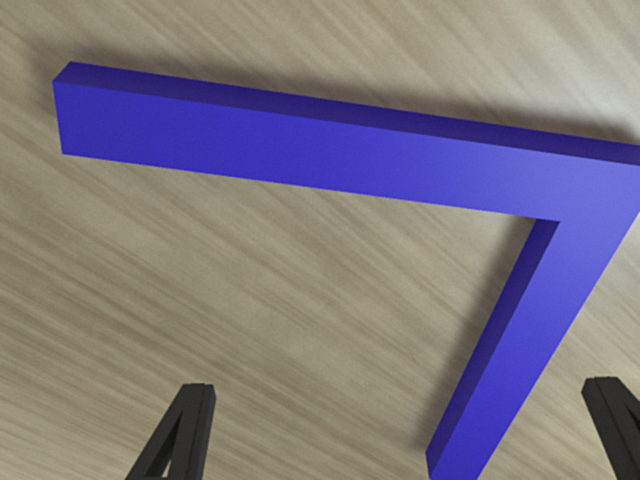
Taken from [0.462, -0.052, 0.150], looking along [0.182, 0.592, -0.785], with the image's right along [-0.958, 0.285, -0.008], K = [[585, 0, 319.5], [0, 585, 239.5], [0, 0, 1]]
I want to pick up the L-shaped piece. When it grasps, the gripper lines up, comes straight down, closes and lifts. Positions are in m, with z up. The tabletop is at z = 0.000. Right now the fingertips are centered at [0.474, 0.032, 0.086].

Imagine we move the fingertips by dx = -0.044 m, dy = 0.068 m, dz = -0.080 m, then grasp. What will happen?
It's held firmly, and lifts cleanly.

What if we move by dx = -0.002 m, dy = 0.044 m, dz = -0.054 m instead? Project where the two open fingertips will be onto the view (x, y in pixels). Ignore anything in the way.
[307, 329] and [527, 325]
